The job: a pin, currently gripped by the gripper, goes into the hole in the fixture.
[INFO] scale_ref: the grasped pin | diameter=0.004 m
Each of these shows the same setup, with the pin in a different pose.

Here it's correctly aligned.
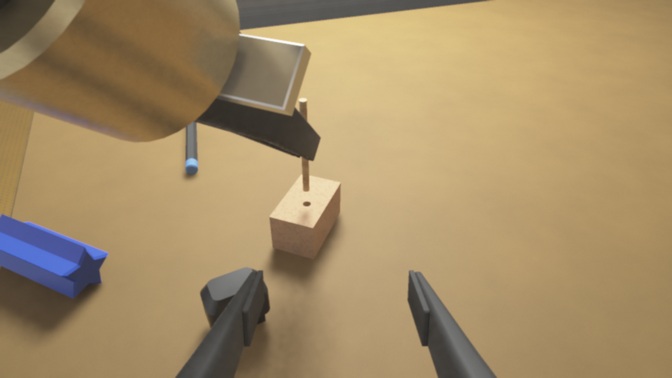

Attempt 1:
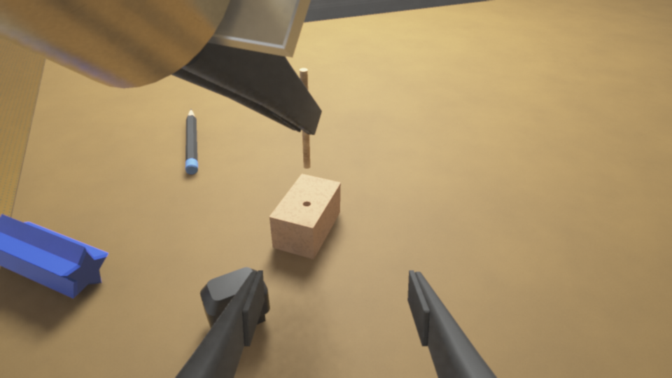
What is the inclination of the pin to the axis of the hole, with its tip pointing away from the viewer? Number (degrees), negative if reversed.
0

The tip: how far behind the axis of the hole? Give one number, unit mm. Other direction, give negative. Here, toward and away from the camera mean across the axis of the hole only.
2

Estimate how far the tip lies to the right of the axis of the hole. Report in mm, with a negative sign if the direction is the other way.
1

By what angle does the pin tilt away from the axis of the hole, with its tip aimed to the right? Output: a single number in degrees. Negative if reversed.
0
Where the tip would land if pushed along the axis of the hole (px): (308, 202)
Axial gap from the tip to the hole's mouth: 26 mm

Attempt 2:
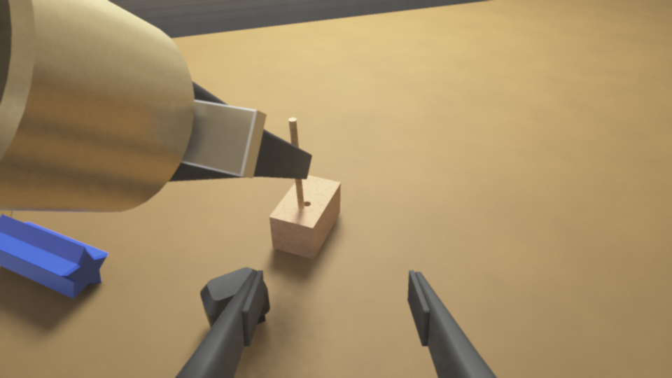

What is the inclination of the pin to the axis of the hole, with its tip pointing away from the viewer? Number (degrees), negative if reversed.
-1

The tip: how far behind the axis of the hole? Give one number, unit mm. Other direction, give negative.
-5

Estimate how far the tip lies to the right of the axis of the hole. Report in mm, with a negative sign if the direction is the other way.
-3

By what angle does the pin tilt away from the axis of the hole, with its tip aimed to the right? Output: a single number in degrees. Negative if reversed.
2
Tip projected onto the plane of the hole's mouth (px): (301, 209)
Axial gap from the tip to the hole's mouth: 2 mm

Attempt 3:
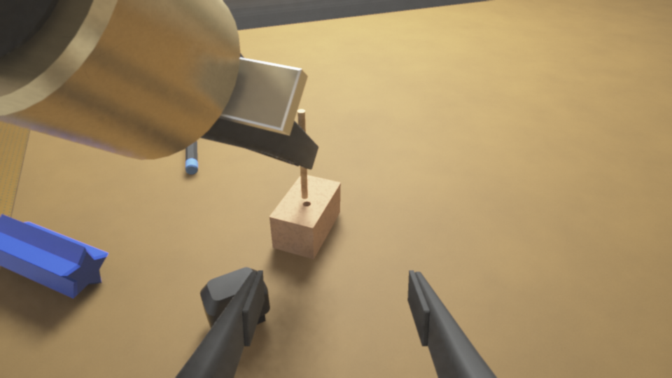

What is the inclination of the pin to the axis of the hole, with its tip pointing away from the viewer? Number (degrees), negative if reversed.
0

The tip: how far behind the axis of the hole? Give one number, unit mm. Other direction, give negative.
3

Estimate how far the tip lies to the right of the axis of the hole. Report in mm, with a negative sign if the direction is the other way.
-1

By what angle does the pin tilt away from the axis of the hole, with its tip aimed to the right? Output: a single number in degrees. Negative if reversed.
0
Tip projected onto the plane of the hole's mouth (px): (304, 201)
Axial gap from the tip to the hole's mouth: 3 mm

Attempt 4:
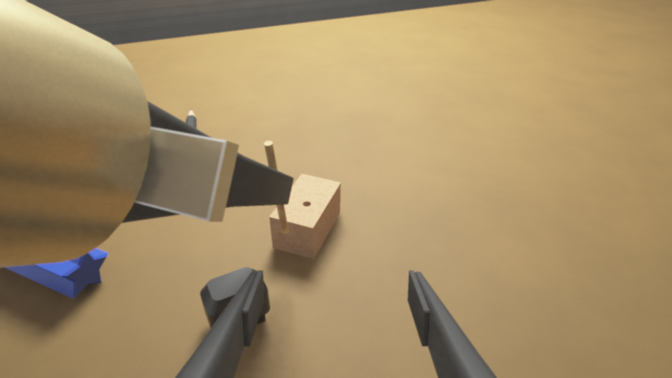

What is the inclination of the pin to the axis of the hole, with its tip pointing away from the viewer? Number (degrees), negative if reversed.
1

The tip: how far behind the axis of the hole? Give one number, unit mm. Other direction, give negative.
-26

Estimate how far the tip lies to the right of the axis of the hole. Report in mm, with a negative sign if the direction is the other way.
-13

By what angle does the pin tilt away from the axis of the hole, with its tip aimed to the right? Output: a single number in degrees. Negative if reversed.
5
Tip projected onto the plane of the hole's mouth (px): (285, 235)
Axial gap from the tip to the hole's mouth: 3 mm

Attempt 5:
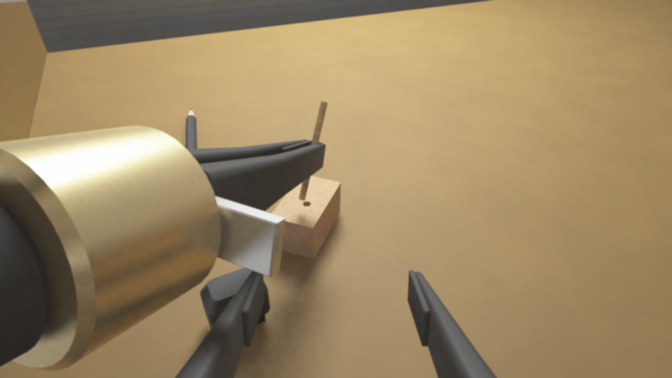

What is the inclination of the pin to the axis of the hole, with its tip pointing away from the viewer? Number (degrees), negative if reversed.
-26

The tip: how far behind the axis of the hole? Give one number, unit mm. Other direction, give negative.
-5

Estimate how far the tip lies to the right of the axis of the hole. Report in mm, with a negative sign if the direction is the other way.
-3

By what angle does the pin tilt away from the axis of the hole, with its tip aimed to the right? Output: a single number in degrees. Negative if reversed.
-15
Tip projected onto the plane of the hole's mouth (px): (302, 209)
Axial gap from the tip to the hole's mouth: 8 mm

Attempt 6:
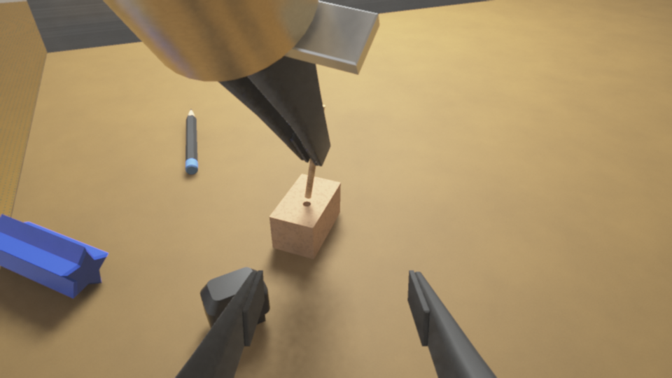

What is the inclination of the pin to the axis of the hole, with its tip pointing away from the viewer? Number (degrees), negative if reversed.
-8

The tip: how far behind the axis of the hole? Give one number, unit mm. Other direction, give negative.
1

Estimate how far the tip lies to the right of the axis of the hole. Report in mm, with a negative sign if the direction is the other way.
1

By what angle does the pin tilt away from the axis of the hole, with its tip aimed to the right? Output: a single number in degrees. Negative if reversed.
-9
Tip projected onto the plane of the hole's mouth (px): (308, 202)
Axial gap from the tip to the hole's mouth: 4 mm

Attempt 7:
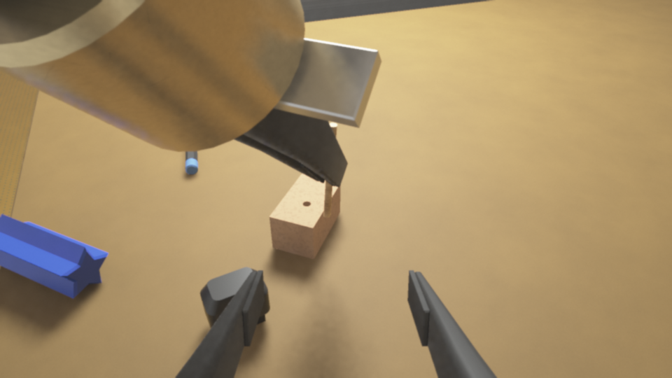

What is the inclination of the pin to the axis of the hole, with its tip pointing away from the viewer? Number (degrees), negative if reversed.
0

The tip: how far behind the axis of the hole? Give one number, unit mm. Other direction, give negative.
-19

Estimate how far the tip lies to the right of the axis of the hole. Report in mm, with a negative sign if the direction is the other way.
12

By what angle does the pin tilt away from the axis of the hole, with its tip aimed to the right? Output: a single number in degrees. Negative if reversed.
-3
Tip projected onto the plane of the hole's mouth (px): (326, 224)
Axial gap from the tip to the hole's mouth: 7 mm
